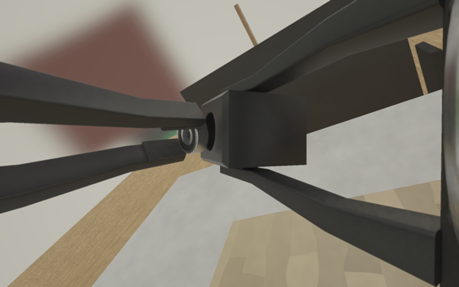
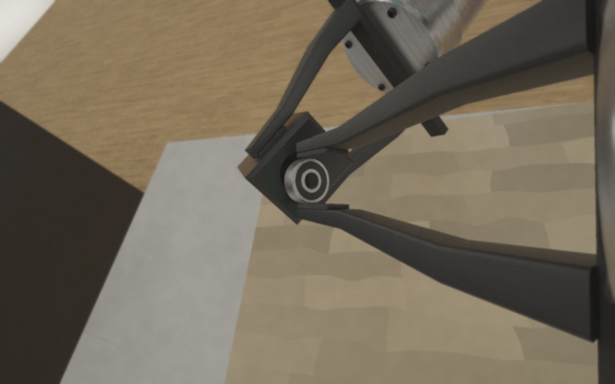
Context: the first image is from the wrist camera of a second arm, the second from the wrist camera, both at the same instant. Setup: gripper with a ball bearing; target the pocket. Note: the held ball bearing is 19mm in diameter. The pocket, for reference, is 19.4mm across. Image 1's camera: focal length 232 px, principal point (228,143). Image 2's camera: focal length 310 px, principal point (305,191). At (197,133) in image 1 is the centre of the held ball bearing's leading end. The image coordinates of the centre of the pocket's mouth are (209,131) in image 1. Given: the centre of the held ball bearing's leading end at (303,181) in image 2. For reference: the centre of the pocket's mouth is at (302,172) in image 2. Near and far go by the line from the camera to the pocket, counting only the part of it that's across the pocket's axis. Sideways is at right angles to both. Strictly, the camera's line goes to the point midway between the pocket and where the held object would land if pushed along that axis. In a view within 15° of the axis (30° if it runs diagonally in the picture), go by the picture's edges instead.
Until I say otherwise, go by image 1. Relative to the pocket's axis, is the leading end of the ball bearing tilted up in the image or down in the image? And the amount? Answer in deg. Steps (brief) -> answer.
Leading end at (197,133)
10 mm back along its center line: (179,135)
If it were straight, that would be at (177,133)
The difference has a component of 1.6 px down in the image
At about 2.06 px/mm, that's 1.6 / 2.06 = 0.8 mm
Its tail end leans asin(0.8 / 10) = 5° that way, so its leading end points up in the image
So: up, 5°
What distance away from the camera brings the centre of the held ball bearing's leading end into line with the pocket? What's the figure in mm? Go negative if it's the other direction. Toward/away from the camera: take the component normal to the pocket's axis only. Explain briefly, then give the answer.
Image 1: leading end at (197,133), pocket at (209,131)
Image 2: leading end at (303,181), pocket at (302,172)
Let g be the gap along the axis, d the offset away from image 1's camera, and s the offset downward in image 1
s ≈ 1.4 mm
In image 1 it looks 6.1 mm out along the axis: 0.96 g + 0.29 d = 6.1
In image 2 it looks 3.0 mm across the axis (down is positive): 0.94 d + 0.34 s = 3.0
Solving: g = 5.5 mm, d = 2.7 mm
So: -2.7
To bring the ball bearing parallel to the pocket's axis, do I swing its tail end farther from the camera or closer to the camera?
farther
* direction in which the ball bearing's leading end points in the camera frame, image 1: [0.75, -0.10, 0.66]
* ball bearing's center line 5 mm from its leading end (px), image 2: (310,180)
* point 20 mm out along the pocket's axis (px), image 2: (316,179)
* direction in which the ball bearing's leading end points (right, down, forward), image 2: [-0.56, 0.01, 0.83]
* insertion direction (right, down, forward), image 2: [-0.29, -0.19, 0.94]
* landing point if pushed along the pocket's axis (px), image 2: (299,179)
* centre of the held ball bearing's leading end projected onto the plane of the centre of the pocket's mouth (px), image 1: (207,134)
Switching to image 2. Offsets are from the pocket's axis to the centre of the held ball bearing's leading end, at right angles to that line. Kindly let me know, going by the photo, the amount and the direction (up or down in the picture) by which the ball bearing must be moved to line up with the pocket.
Up, 3.0 mm
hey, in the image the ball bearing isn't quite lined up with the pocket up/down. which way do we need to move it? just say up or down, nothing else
up
